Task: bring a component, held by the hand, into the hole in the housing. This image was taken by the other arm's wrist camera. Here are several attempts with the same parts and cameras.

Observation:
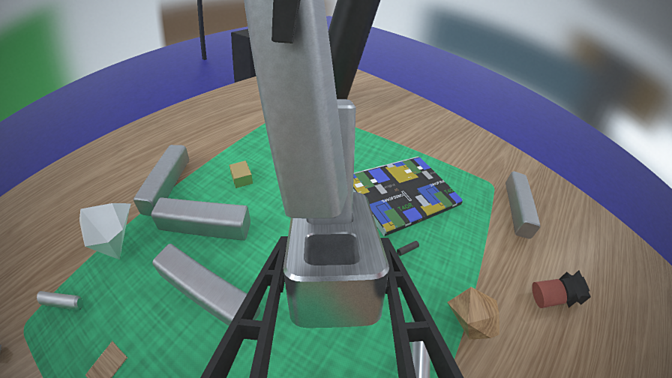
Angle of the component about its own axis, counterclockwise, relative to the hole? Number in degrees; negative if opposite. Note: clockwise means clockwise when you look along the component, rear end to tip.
-14
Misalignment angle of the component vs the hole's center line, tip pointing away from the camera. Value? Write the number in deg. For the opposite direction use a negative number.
2
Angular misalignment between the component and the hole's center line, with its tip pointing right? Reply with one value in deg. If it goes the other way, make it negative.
7
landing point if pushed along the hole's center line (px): x=319, y=246
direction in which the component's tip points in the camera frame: [0.12, 0.88, 0.46]
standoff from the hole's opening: 21.0 mm

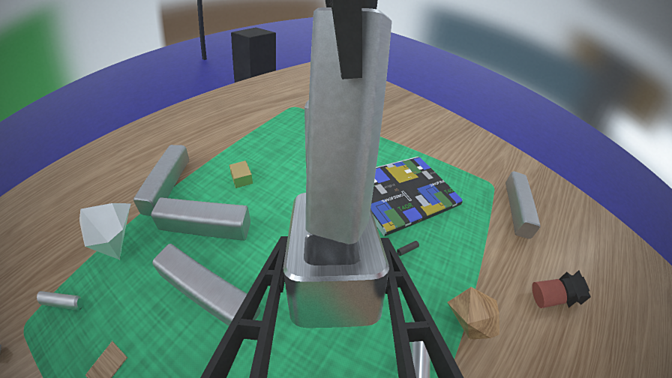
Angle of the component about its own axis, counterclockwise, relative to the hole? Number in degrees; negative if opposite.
-24
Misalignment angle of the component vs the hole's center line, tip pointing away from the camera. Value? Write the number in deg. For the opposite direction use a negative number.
2
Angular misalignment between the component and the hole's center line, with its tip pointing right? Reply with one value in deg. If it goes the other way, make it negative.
-3
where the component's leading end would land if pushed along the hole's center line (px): x=337, y=247
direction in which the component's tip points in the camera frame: [-0.06, 0.89, 0.45]
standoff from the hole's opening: 11.0 mm
